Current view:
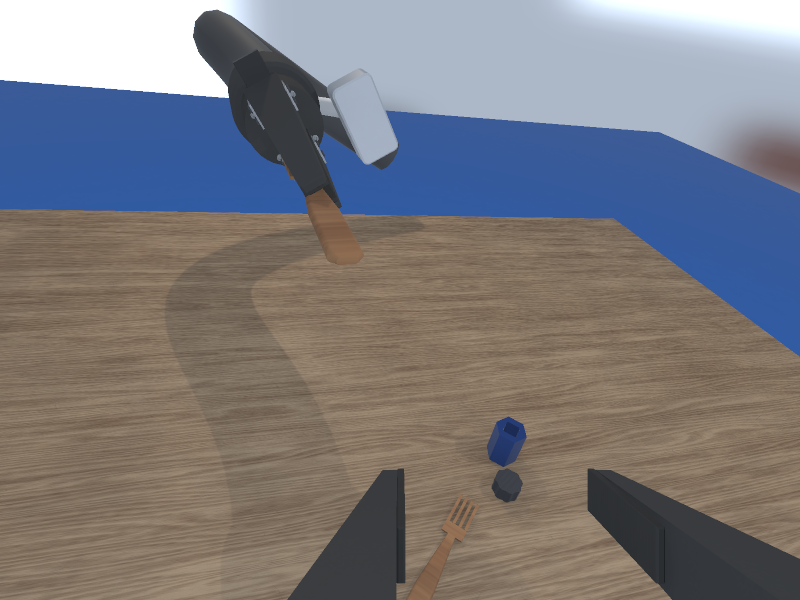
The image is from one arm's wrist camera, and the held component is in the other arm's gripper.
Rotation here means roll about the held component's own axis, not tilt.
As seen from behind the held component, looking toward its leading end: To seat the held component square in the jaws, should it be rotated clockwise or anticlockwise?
clockwise
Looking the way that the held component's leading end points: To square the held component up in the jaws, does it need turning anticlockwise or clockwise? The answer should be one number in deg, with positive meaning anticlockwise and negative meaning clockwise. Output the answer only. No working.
-29
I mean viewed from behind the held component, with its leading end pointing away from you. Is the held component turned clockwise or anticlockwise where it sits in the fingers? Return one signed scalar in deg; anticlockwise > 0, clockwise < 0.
29
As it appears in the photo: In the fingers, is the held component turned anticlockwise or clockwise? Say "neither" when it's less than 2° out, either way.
clockwise
